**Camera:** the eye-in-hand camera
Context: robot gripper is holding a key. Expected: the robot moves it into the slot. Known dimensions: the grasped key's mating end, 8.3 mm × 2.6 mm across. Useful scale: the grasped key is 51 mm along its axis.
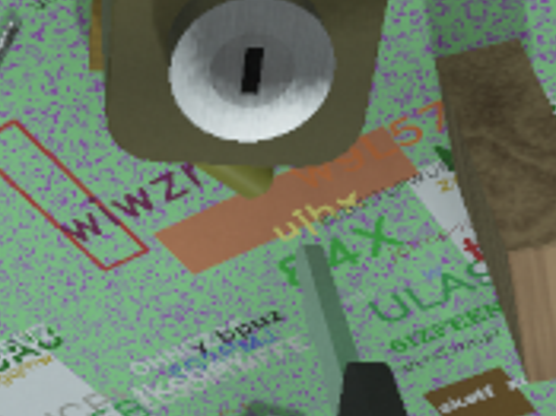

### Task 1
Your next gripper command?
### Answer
Roll the key 2° clockwise, as seen from its rear end. Shift the key 4 mm toward the camera. Then push it straight in.
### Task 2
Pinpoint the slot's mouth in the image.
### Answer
[252, 71]
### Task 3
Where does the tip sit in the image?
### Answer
[305, 255]
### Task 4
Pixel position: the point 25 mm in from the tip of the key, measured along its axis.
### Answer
[344, 387]
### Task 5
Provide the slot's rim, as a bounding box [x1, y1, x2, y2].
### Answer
[240, 47, 264, 94]
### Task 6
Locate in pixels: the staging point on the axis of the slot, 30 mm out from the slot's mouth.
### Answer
[280, 166]
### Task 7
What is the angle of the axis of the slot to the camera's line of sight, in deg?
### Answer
29°
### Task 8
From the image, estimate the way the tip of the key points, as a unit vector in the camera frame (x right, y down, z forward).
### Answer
[0.04, -0.48, 0.88]
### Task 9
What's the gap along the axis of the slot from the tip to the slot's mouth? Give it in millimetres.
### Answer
46 mm
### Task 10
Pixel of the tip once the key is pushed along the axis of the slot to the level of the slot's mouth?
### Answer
[256, 92]
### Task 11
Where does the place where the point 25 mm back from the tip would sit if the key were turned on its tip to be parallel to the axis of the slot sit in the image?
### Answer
[344, 387]
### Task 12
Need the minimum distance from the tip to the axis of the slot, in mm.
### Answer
4 mm
